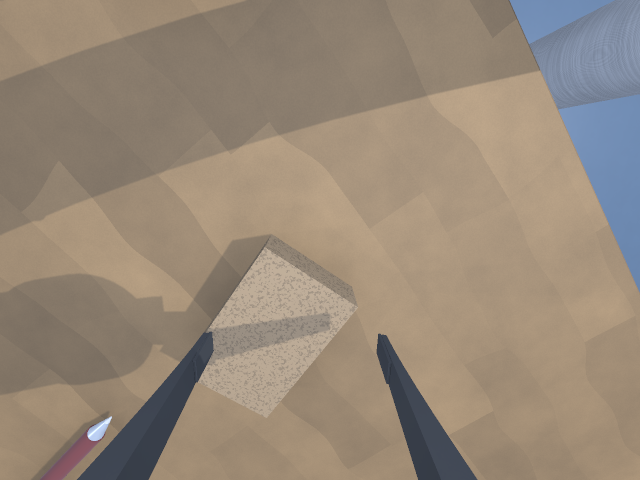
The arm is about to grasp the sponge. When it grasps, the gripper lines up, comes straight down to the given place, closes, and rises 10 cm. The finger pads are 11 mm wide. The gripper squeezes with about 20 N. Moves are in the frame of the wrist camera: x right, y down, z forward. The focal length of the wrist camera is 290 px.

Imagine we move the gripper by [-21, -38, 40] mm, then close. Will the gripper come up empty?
Yes

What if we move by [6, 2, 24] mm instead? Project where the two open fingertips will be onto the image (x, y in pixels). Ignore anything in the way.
[239, 329] and [379, 331]

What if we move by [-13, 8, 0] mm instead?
[187, 357] and [351, 359]

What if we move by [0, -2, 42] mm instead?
[237, 313] and [364, 315]

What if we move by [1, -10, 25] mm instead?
[231, 308] and [371, 310]

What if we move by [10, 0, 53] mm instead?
[257, 313] and [376, 315]
